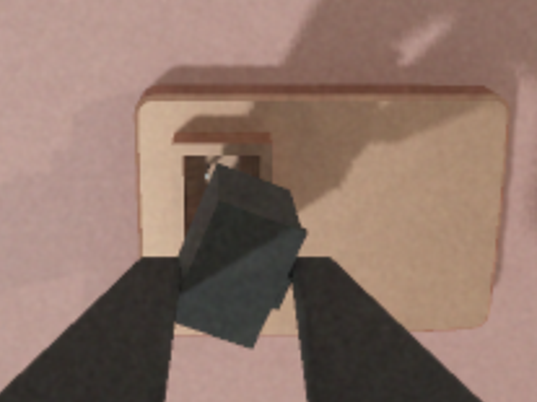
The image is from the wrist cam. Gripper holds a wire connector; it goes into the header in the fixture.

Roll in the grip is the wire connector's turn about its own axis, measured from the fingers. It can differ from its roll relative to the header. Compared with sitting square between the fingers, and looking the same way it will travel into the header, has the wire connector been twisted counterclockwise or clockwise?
clockwise
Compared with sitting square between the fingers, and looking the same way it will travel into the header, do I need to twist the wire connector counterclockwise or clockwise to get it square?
counterclockwise
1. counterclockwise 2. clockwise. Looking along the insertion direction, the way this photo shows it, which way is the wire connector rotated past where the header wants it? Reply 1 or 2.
2
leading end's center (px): (232, 225)
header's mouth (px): (222, 208)
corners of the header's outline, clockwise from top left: (183, 155), (260, 155), (259, 257), (185, 257)
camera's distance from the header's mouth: 15.7 cm
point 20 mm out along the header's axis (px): (220, 247)
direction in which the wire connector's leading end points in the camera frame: [-0.03, -0.20, 0.98]
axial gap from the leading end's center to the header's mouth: 8.0 mm
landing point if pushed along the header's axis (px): (232, 210)
